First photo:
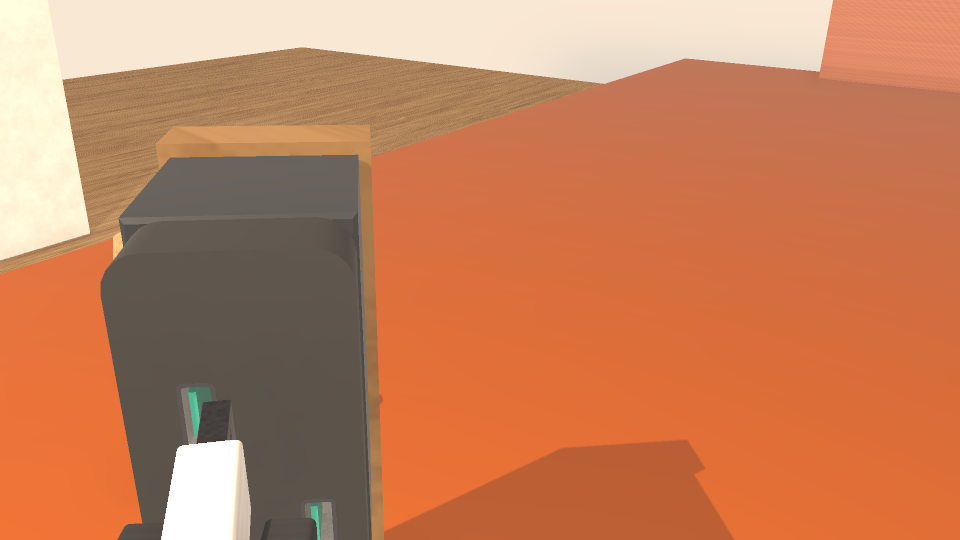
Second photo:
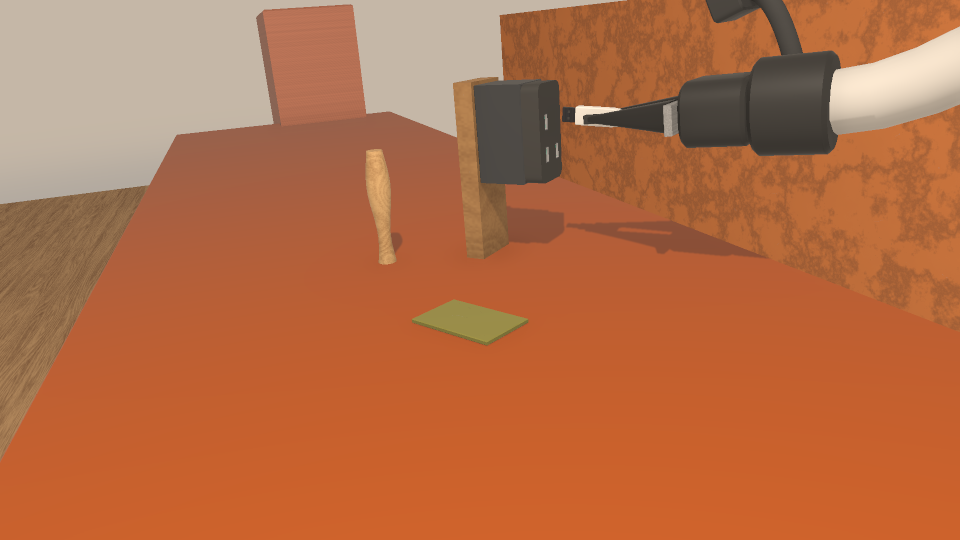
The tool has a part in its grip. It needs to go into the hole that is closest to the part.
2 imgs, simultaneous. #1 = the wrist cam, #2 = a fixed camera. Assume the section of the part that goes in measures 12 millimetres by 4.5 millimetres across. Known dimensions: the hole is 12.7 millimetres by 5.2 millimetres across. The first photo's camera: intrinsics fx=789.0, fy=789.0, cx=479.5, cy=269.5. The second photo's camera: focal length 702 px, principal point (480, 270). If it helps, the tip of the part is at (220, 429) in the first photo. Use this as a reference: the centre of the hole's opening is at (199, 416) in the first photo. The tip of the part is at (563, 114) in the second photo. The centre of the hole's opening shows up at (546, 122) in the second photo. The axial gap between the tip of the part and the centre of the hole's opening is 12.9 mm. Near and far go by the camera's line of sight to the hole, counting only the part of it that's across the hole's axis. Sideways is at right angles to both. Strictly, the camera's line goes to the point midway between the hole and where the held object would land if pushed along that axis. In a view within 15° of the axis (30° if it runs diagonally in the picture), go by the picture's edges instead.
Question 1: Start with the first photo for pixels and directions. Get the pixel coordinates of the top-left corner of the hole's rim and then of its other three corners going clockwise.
(180, 387), (210, 386), (217, 444), (189, 446)
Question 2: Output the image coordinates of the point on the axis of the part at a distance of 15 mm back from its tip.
(214, 492)
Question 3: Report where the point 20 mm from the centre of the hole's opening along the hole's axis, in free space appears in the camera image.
(176, 486)
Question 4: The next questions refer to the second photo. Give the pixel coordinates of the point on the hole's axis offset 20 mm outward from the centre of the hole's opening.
(568, 122)
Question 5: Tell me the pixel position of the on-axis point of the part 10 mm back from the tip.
(574, 114)
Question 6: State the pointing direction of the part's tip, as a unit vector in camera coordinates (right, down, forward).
[-0.91, -0.15, 0.40]
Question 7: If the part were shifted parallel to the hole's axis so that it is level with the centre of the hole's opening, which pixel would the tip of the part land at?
(549, 114)
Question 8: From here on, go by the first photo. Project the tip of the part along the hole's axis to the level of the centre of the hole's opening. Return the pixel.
(232, 388)
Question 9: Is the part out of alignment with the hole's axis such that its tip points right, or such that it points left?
left
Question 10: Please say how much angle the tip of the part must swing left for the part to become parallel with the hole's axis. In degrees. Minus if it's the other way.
-6
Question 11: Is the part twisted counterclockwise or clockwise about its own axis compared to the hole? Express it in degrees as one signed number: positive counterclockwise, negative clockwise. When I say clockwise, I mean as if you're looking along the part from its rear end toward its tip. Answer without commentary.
0
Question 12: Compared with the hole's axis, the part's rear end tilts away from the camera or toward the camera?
away
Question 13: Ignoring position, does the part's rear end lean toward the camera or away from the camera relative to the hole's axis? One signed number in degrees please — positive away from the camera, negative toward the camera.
3
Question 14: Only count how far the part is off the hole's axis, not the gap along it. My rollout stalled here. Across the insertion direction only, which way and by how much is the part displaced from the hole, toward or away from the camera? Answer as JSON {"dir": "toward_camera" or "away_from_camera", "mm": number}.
{"dir": "toward_camera", "mm": 8}
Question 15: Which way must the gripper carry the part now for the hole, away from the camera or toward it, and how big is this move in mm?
Away from the camera, 8 mm.
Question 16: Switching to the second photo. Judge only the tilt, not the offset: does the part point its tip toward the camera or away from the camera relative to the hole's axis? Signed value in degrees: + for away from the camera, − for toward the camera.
-5
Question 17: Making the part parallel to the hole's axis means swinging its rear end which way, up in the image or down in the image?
up
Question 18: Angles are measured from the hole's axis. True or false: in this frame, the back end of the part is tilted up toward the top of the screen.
False
